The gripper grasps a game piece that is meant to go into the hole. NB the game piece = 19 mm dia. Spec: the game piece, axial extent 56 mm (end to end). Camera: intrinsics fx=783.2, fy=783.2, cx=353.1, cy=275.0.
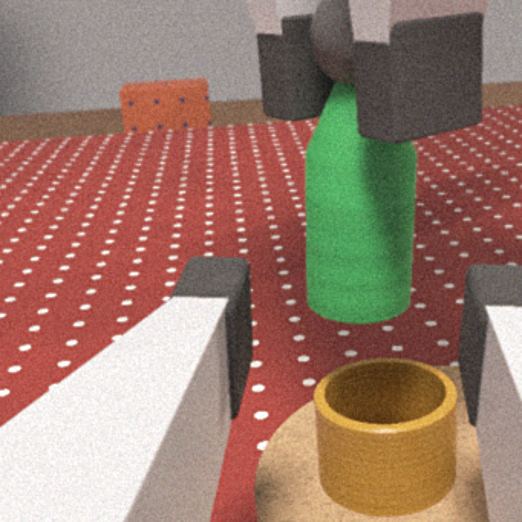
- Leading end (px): (358,301)
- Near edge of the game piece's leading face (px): (358,323)
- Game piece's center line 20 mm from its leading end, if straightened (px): (354,197)
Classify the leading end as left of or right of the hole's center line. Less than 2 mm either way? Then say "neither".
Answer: Left
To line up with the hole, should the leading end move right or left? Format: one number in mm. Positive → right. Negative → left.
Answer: 4.4
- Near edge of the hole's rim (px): (387,424)
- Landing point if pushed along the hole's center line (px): (362,387)
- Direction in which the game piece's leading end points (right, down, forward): [-0.01, 0.92, 0.40]
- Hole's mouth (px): (385,390)
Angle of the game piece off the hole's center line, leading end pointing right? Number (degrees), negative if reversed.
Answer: -3
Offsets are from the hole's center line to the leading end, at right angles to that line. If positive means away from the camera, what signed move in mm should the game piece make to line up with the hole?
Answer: -1.5 mm
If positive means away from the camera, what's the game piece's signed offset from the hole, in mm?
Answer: +1.5 mm
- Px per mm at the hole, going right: 5.2
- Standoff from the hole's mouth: 18.1 mm
